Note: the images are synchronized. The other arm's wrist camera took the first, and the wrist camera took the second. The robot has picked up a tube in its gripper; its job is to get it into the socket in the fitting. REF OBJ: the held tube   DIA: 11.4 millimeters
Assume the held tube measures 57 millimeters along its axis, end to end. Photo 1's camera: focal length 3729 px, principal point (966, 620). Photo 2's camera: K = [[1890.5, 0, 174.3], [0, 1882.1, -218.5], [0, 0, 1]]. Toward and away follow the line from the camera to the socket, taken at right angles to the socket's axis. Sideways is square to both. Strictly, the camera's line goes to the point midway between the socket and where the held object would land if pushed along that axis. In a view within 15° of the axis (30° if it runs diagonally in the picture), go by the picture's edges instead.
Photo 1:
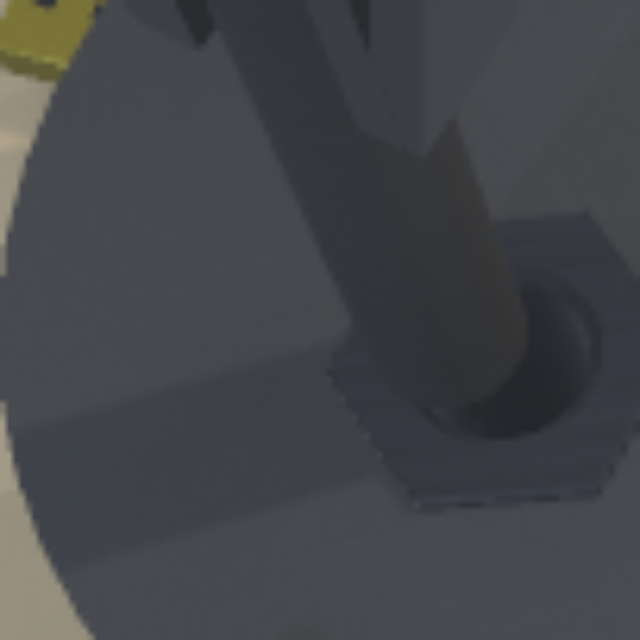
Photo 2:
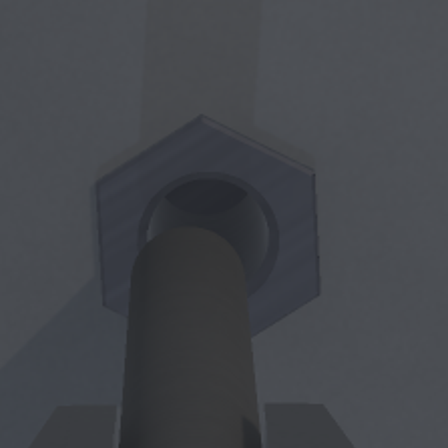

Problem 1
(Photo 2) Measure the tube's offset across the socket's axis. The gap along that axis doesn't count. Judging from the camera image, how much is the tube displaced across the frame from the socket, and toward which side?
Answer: 2 mm toward the left
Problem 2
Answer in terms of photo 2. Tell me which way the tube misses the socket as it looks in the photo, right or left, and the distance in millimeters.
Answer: Left, 2 millimeters
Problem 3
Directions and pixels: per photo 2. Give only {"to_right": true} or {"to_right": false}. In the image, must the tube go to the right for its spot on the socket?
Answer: {"to_right": true}
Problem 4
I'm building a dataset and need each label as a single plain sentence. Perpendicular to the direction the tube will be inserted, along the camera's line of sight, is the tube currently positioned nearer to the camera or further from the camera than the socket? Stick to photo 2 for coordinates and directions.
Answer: It is positioned further from the camera.
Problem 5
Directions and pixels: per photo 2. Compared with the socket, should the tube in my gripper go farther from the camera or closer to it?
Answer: It should go closer to the camera.
